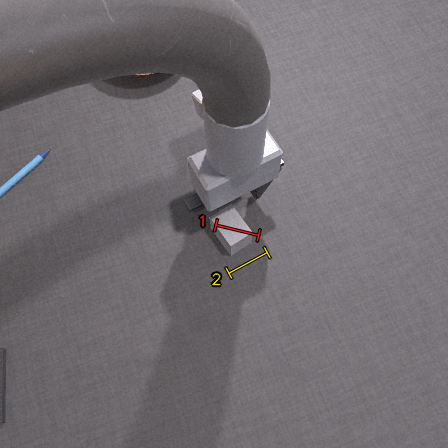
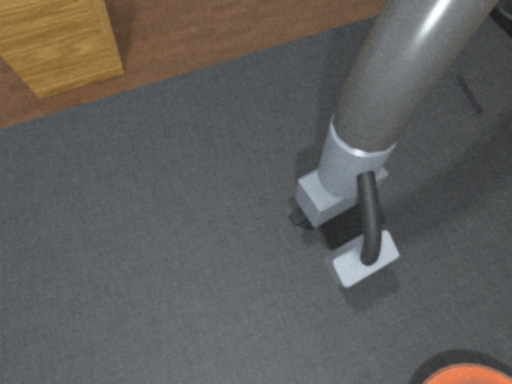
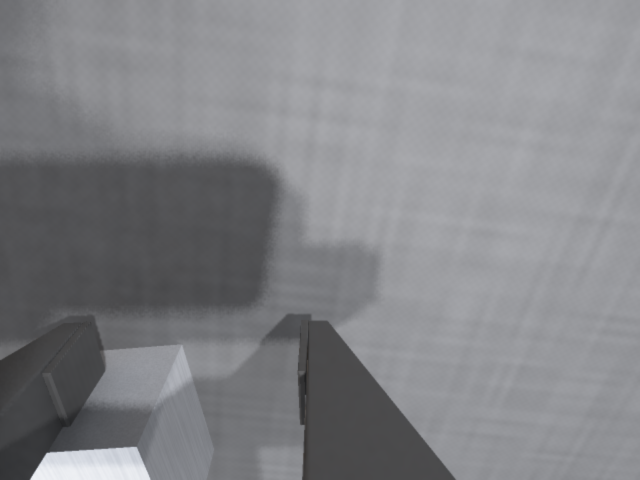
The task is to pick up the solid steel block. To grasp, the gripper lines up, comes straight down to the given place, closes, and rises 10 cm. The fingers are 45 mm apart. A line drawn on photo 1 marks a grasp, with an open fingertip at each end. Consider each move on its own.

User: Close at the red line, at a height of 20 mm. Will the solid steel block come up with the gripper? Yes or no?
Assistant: No

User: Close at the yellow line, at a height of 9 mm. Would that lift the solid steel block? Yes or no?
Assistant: No

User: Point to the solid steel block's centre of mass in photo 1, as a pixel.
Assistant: [230, 230]
